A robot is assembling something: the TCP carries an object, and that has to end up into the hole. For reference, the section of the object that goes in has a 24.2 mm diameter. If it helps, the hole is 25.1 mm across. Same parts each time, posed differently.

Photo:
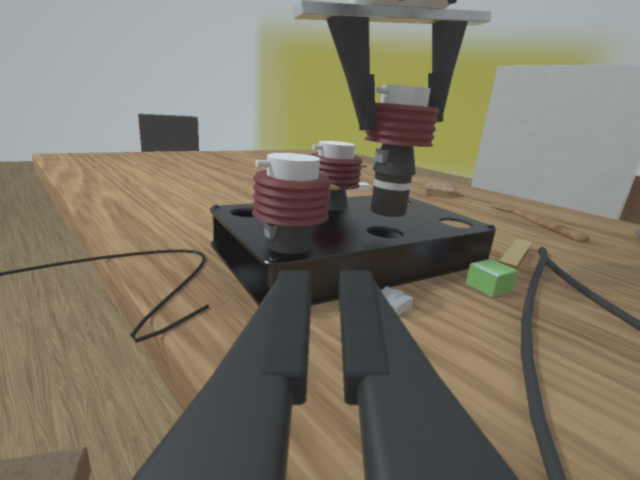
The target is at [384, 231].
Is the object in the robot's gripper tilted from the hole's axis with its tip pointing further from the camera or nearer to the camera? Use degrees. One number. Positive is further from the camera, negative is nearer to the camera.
0
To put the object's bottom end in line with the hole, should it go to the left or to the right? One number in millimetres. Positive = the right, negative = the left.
-0.2
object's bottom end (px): [388, 212]

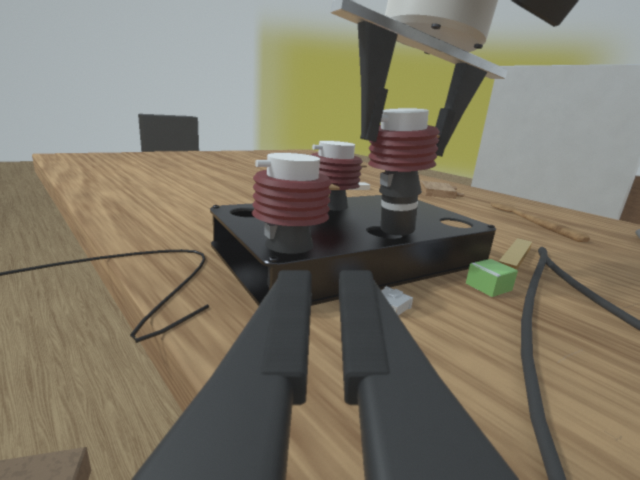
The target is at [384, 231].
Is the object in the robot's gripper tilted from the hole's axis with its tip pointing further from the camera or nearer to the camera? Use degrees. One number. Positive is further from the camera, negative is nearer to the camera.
5
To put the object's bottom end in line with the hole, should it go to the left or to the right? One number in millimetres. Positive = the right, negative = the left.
-8.6
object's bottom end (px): [397, 229]

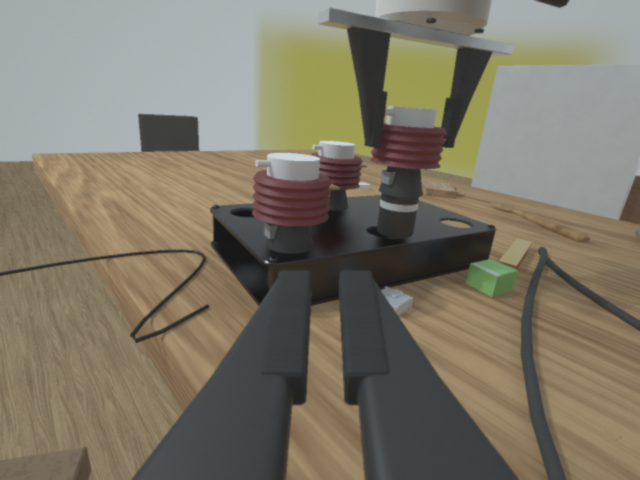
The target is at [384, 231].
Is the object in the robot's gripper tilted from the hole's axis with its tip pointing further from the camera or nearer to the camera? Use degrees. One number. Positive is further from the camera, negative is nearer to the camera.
1
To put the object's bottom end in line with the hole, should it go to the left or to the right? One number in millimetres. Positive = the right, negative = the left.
-6.7
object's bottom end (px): [394, 232]

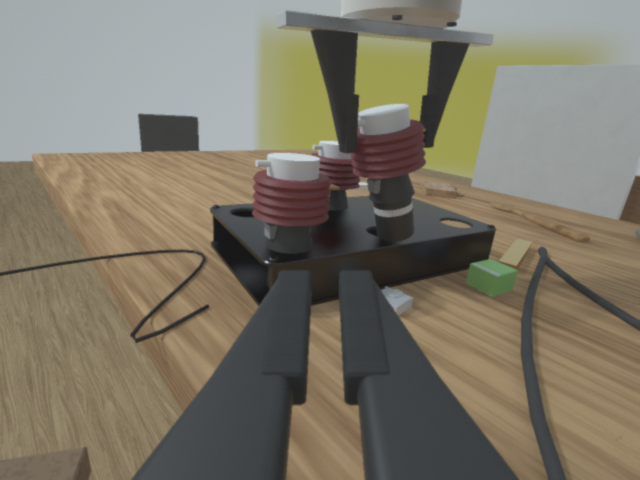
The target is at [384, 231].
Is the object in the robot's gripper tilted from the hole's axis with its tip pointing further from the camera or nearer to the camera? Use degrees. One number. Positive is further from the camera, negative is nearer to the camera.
10
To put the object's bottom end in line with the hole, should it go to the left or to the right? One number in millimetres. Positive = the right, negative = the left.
-7.3
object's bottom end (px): [395, 233]

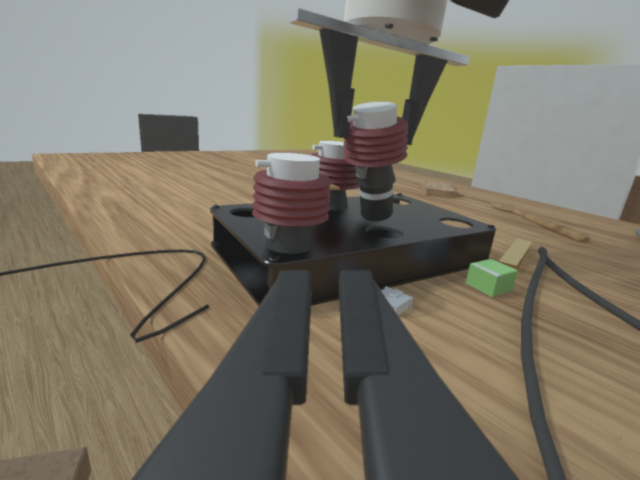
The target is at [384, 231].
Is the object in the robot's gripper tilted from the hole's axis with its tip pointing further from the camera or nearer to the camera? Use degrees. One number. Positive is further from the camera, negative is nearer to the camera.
13
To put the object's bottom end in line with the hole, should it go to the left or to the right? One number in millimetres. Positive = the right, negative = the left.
7.6
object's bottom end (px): [376, 214]

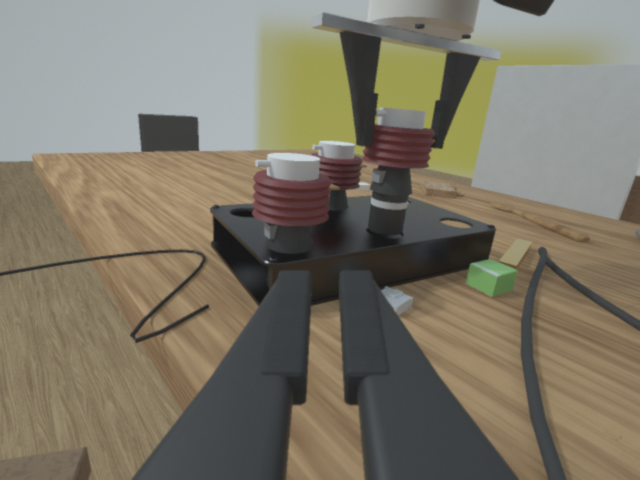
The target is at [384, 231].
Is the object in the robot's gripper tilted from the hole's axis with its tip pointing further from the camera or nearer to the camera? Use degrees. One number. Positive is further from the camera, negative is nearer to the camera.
0
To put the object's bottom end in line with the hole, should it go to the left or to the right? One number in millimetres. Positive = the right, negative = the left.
0.0
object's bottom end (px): [385, 229]

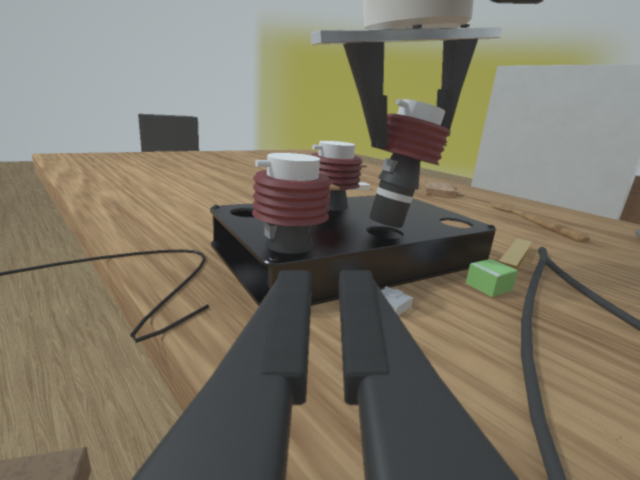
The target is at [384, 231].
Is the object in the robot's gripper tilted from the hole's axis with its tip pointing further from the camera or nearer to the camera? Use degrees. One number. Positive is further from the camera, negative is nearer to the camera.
-7
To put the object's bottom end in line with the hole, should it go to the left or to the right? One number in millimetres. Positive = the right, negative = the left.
0.4
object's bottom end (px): [385, 222]

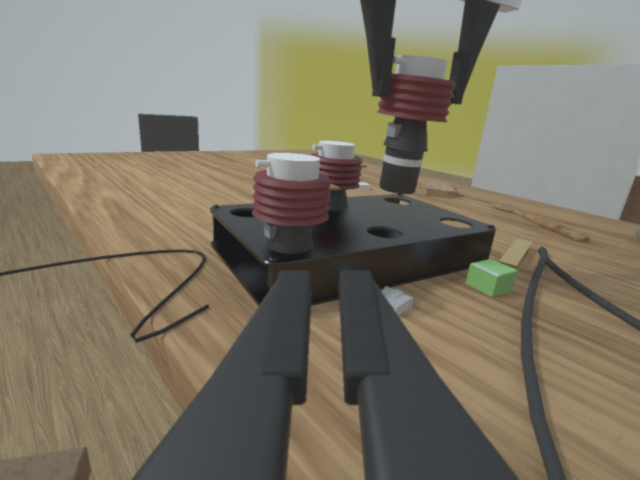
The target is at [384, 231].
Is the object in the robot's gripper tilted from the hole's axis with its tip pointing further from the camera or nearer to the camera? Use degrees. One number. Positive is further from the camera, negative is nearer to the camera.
2
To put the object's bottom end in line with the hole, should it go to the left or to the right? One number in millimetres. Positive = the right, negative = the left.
-3.9
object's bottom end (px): [396, 189]
